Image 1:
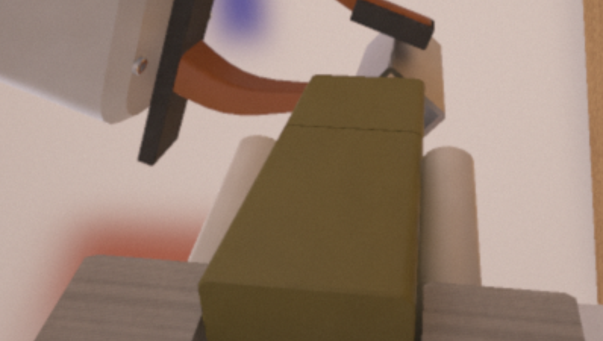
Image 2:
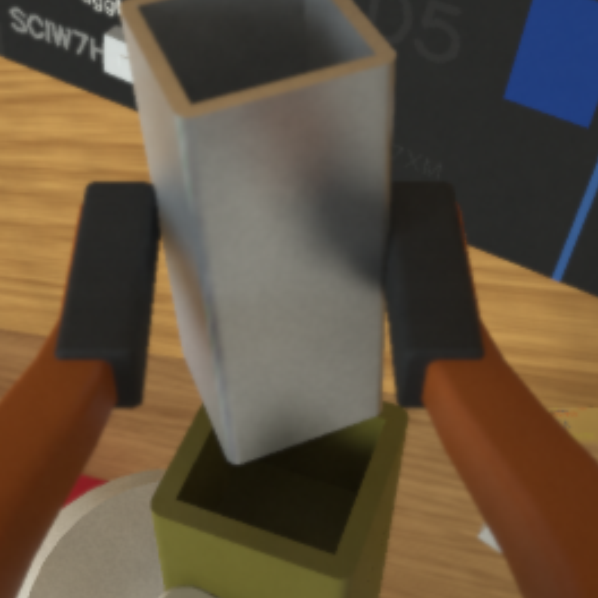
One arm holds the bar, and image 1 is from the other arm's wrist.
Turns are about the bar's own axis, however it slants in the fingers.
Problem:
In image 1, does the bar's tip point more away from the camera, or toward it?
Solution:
toward

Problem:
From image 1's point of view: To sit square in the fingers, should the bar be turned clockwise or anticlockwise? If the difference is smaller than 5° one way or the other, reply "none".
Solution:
anticlockwise

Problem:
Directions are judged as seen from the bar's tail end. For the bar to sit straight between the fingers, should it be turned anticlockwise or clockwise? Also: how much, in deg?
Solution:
clockwise, 20.8°
